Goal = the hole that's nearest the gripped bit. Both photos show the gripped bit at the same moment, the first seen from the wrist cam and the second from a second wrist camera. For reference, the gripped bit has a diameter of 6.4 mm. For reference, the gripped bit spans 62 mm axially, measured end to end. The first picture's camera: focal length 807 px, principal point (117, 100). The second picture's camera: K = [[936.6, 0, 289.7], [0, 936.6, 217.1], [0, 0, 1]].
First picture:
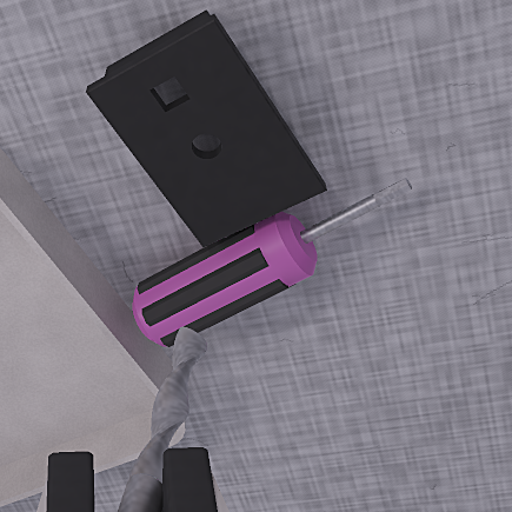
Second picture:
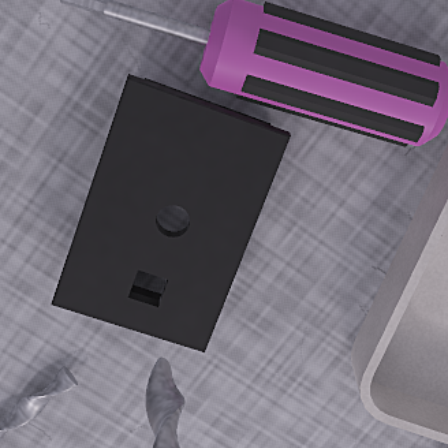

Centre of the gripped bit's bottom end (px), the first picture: (193, 336)
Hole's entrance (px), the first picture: (206, 146)
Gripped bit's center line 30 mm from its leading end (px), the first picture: (154, 463)
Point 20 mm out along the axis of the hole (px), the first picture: (206, 188)
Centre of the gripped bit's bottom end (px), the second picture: (163, 372)
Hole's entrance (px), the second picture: (172, 221)
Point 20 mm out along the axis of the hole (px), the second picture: (168, 252)
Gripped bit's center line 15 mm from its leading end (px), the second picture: (167, 433)
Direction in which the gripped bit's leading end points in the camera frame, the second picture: [-0.16, -0.49, 0.86]
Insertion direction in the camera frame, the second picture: [-0.07, -0.33, 0.94]
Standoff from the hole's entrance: 70.4 mm
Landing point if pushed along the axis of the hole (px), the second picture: (180, 228)
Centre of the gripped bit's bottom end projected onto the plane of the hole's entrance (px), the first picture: (197, 147)

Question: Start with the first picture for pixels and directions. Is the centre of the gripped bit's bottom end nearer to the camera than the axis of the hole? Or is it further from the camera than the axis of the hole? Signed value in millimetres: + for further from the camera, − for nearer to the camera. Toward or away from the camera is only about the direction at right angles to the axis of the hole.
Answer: 0.3

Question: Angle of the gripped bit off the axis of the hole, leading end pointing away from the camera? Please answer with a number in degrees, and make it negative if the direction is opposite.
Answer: 2

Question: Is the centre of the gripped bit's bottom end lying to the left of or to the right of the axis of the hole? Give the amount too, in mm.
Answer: Left, 2.5 mm

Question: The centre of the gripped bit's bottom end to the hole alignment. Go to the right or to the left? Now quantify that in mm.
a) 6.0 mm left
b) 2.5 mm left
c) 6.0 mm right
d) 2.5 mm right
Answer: d
